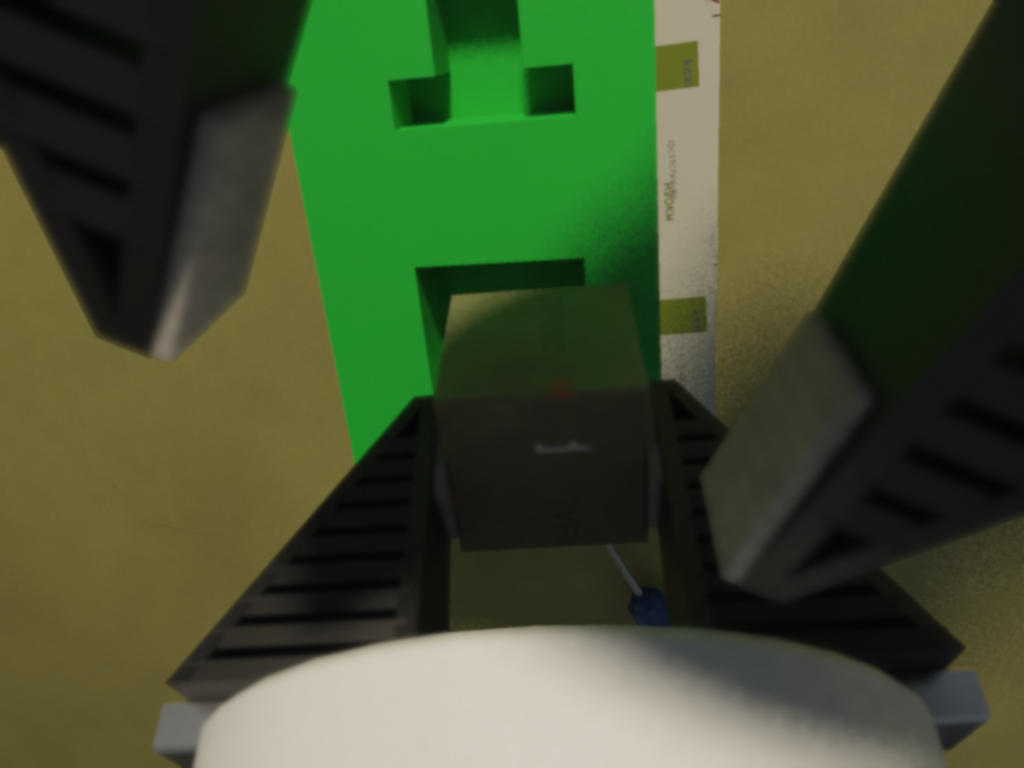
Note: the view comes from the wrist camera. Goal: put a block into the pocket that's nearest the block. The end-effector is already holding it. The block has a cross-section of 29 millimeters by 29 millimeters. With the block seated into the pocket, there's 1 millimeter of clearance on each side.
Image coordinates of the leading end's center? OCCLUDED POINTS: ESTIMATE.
(544, 360)
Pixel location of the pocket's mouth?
(506, 343)
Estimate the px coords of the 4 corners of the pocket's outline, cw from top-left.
(414, 267), (584, 257), (593, 414), (436, 418)
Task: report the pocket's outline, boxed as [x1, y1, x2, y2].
[414, 257, 593, 418]
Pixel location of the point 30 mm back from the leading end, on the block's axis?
(547, 470)
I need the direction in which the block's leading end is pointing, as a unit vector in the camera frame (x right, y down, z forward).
[0.02, -0.56, 0.83]
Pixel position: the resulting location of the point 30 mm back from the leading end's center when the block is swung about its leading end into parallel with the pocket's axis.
(525, 440)
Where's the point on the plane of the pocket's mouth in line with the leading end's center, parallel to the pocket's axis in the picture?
(548, 343)
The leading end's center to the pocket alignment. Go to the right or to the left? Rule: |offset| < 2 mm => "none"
left
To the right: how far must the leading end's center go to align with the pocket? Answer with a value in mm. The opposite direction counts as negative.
-7.6
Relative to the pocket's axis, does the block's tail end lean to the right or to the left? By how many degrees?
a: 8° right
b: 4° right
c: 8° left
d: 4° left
a
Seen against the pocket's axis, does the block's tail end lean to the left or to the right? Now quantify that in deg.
right, 8°
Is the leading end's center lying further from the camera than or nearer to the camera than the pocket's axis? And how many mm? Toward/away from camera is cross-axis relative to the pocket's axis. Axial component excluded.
nearer, 2.4 mm
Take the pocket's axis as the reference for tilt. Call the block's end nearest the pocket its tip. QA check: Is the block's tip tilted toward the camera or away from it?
The tip is tilted 8° toward the camera.
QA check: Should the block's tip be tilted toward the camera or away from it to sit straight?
The tip should be tilted 8° away from the camera.
